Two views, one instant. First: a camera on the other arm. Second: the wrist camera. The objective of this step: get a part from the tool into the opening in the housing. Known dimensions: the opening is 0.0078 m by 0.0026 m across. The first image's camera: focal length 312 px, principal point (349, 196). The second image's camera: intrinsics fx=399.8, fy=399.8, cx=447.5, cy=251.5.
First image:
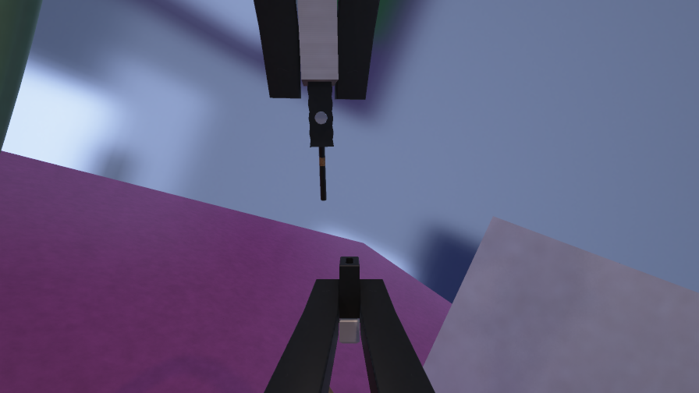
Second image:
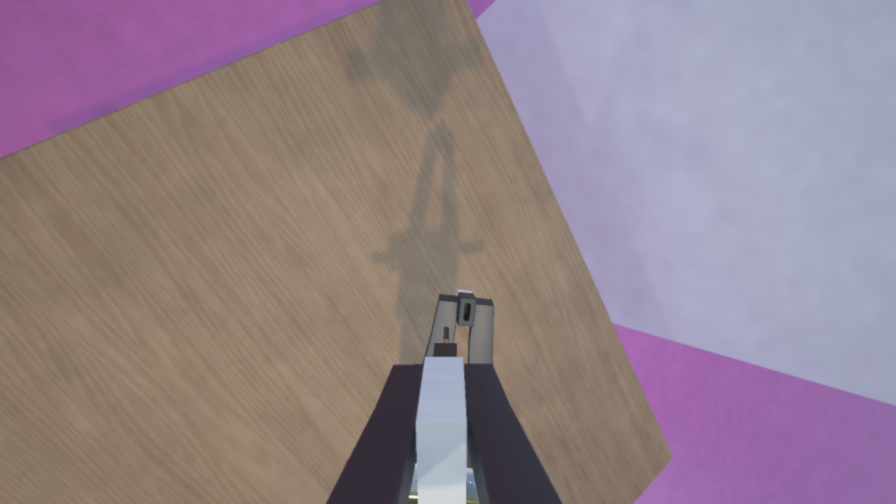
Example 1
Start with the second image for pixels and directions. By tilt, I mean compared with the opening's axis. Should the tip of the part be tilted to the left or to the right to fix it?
The tip should be tilted to the left.

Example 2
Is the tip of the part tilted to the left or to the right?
The tip is tilted to the right.

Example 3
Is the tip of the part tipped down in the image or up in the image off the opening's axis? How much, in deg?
Up, 11 degrees

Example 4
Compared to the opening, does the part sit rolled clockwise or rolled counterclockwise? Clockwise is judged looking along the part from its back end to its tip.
Counterclockwise

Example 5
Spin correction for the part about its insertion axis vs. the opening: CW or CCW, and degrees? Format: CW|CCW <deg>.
CW 6

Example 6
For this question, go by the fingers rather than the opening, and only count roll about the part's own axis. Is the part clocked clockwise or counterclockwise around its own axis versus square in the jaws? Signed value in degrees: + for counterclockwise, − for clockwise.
0

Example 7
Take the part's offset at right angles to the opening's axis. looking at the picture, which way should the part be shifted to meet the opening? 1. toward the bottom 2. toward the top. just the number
2

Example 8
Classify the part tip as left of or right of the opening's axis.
Left

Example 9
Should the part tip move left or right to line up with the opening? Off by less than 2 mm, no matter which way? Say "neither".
Right
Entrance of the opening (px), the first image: (349, 260)
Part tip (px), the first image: (323, 198)
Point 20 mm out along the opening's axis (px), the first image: (349, 205)
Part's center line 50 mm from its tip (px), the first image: (317, 37)
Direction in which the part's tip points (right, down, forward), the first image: [0.01, 0.97, 0.25]
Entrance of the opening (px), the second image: (467, 312)
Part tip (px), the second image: (446, 334)
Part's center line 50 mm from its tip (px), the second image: (443, 417)
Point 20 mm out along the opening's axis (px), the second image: (470, 321)
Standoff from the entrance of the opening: 23.0 mm
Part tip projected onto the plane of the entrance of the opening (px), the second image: (445, 322)
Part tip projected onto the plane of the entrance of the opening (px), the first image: (323, 264)

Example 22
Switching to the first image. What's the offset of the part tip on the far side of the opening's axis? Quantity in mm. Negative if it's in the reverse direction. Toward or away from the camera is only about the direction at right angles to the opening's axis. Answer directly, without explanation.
-5.0

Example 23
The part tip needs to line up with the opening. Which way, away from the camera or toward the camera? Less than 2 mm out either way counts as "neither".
Away
